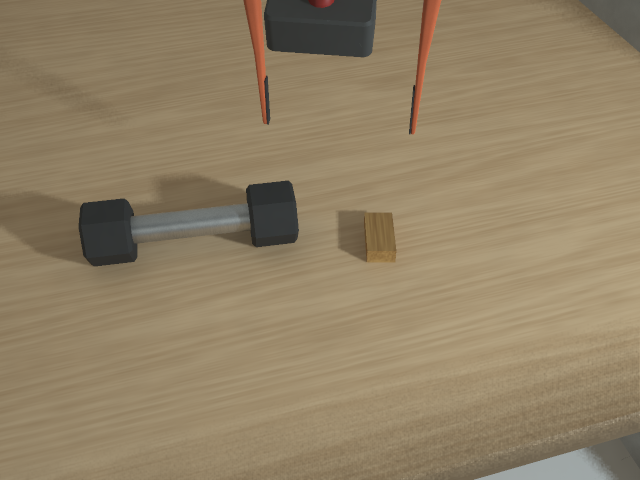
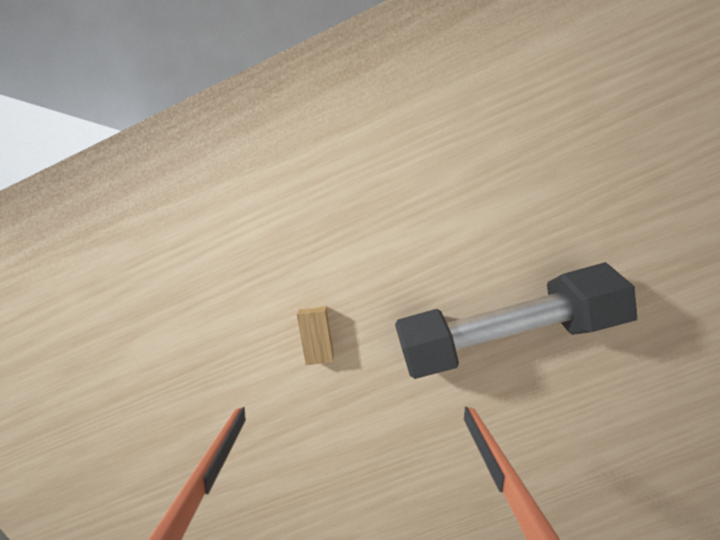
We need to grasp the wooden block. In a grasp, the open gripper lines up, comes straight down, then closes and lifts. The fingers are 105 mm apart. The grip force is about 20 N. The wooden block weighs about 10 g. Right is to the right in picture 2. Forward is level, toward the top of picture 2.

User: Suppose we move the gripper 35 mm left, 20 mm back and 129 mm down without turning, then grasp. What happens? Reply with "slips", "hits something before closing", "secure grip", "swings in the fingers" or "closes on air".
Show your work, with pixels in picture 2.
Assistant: Open fingertips: (258, 335) and (374, 336)
Their height above the table: 7 mm
Way in: clear.
The fingers overlap it by 7 mm from their tips.
Width at the pads: 25 mm
Once gripped, the pads press on it about 5° from head-on.
Weight: about 10 g
Center of mass: (316, 335), 1 mm horizontally from the middle of where it's gripped
The pads can hold that.
Answer: secure grip

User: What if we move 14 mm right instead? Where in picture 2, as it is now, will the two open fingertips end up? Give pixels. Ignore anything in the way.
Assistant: (274, 413) and (491, 412)

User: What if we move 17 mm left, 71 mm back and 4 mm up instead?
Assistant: (221, 539) and (424, 537)

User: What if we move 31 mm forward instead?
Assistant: (240, 354) and (468, 354)

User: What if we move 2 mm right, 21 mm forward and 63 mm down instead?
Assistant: (280, 322) and (437, 322)
